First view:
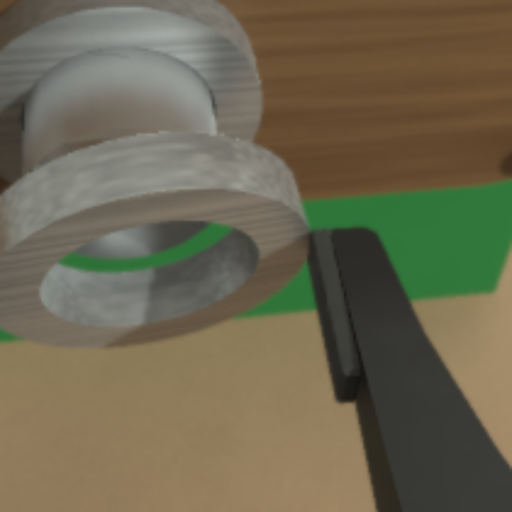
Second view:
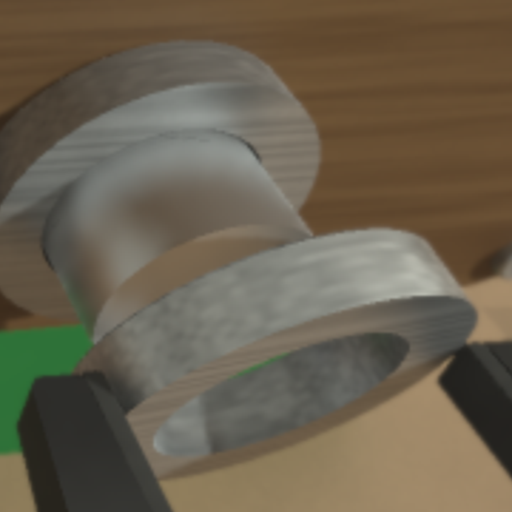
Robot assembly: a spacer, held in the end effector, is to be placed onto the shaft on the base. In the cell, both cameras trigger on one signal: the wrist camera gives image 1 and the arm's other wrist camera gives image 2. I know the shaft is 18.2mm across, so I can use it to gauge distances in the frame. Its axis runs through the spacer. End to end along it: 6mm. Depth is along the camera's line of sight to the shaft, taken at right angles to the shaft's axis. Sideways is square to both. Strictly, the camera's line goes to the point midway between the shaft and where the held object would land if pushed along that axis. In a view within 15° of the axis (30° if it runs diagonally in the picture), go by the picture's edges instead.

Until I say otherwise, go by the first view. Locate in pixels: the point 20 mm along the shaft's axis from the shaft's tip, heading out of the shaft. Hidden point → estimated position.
[138, 400]
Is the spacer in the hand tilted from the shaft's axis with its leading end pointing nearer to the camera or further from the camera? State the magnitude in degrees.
Nearer, 9°
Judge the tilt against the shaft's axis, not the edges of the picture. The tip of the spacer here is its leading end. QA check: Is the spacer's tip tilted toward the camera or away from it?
The tip is tilted 9° toward the camera.
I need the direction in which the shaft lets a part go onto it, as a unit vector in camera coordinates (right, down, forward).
[-0.15, -0.68, 0.71]
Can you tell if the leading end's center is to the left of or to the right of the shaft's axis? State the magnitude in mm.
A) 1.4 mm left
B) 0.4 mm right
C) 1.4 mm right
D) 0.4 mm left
C
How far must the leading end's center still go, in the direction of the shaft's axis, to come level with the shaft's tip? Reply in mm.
2.7 mm
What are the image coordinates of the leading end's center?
[142, 221]
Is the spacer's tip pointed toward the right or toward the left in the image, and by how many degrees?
Toward the left, 5°
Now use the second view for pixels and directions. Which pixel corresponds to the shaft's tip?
[208, 305]
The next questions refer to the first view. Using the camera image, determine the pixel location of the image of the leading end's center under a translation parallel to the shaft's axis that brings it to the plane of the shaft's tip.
[140, 198]
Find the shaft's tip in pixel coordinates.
[125, 197]
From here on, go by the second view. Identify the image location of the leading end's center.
[240, 334]
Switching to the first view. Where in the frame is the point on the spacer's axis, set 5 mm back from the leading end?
[151, 272]
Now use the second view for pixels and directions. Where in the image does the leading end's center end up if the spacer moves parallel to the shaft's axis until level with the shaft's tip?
[223, 306]
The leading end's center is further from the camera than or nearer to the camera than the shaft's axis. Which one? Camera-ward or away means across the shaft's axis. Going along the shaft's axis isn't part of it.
Further
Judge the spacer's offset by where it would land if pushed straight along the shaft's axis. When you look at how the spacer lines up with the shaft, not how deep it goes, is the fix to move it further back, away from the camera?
No
